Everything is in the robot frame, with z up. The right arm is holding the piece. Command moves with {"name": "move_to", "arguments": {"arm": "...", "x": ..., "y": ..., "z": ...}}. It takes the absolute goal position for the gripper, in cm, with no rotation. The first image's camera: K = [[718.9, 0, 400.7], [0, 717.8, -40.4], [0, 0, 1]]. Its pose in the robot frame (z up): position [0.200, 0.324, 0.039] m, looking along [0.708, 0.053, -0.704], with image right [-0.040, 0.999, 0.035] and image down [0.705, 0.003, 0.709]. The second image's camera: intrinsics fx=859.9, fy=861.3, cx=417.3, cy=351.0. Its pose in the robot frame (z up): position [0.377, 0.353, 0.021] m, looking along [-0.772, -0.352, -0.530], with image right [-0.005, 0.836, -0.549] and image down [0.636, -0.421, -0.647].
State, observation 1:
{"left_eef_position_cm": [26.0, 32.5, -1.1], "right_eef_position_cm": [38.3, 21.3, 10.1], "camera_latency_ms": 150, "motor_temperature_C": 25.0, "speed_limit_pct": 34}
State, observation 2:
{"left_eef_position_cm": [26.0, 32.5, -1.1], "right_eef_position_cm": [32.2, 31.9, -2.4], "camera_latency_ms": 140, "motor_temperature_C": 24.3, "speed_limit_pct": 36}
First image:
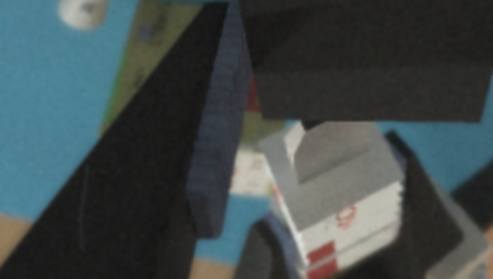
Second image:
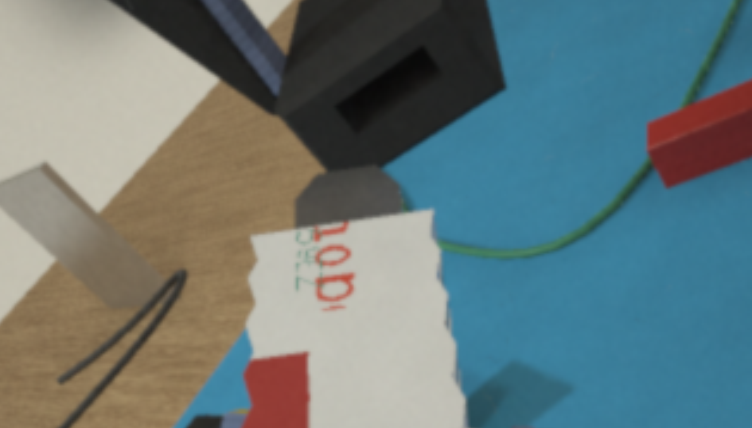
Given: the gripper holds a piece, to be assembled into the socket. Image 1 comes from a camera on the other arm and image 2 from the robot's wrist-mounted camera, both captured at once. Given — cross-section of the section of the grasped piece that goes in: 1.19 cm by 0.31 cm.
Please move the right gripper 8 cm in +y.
{"name": "move_to", "arguments": {"arm": "right", "x": 32.2, "y": 39.9, "z": -2.4}}
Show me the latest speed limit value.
36%
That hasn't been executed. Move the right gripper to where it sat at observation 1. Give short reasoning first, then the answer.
Now at [32.2, 31.9, -2.4]
Move by [6.1, -10.6, 12.5]
x: 32.2 + 6.1 = 38.3
y: 31.9 - 10.6 = 21.3
z: -2.4 + 12.5 = 10.1
=> {"name": "move_to", "arguments": {"arm": "right", "x": 38.3, "y": 21.3, "z": 10.1}}
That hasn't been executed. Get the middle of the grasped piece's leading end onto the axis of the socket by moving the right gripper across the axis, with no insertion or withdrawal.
{"name": "move_to", "arguments": {"arm": "right", "x": 32.2, "y": 32.6, "z": -2.2}}
